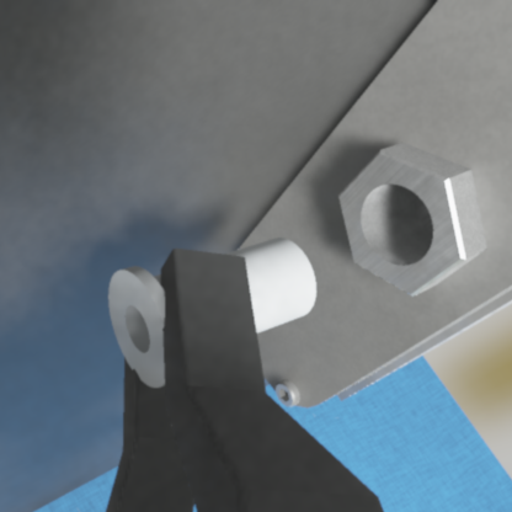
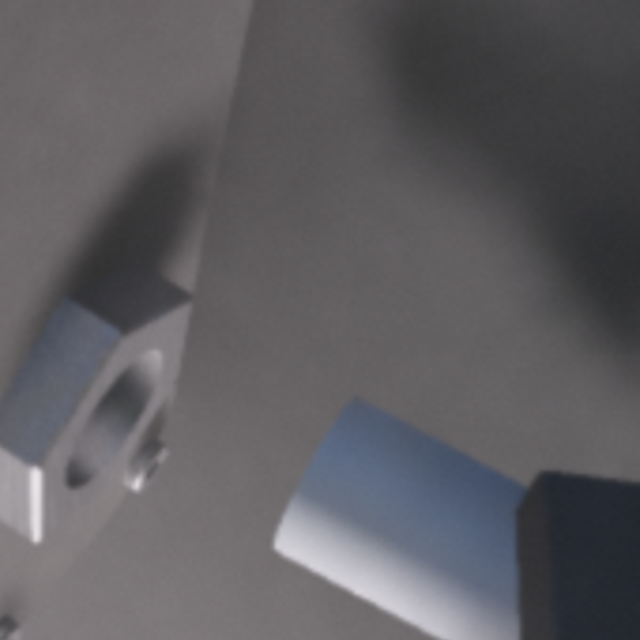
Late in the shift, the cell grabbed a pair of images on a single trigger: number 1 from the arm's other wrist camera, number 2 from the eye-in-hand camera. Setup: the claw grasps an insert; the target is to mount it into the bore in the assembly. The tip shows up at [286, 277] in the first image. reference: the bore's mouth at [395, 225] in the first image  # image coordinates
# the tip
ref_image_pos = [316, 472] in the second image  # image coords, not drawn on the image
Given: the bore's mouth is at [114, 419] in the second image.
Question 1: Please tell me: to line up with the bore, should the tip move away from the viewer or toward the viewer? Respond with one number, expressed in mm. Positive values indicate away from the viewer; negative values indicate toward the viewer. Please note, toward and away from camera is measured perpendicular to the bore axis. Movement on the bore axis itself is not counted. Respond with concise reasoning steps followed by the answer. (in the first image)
The first image: tip at [286, 277], bore at [395, 225]
The second image: tip at [316, 472], bore at [114, 419]
Let g be the gap along the axis, d the offset away from the first image's camera, and s the offset downward in the first image
s ≈ 0.8 mm
In the first image it looks 17.1 mm out along the axis: 0.66 g + 0.75 d = 17.1
In the second image it looks 14.4 mm out along the axis: 0.96 g - 0.2 d - 0.19 s = 14.4
Solving: g = 16.8 mm, d = 8.0 mm
Answer: -8.0
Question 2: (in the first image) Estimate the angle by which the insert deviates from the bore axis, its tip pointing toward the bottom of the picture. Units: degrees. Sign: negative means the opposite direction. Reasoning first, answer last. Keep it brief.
Tip at [286, 277]
20 mm back along its center line: [177, 315]
If it were straight, that would be at [183, 322]
The difference has a component of 8.7 px toward the top of the picture
At about 7.07 px/mm, that's 8.7 / 7.07 = 1.2 mm
Its back end leans asin(1.2 / 20) = 3° that way, so its tip points toward the bottom of the picture
Answer: +3
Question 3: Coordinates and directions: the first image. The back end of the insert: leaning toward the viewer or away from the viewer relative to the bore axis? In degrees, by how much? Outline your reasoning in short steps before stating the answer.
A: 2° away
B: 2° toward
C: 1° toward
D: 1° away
If it were straight, the insert would be seen about 51° from end-on
It's seen about 53° from end-on
Its back end leans 53 - 51 = 2° away from the viewer, so its tip points toward the viewer
Answer: A
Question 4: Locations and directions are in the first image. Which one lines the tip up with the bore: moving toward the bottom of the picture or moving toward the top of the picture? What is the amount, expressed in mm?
Up, 0.8 mm
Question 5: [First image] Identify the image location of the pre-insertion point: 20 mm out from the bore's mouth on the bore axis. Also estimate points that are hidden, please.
[301, 265]
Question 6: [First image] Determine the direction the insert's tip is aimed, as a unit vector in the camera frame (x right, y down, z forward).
[0.88, -0.28, 0.38]
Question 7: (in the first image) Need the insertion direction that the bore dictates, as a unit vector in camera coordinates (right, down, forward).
[0.84, -0.33, 0.43]
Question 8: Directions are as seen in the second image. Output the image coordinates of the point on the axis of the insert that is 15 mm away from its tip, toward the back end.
[498, 570]
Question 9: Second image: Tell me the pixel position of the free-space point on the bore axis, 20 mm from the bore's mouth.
[323, 555]
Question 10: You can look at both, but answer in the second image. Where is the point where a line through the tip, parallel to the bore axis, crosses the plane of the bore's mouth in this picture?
[130, 353]
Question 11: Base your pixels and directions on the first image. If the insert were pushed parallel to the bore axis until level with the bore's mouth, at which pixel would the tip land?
[361, 245]
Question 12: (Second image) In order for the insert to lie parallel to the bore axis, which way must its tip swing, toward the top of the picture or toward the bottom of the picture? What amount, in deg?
Up, 4°
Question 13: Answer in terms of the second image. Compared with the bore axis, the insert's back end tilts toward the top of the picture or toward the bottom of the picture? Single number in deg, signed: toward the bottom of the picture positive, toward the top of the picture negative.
-4
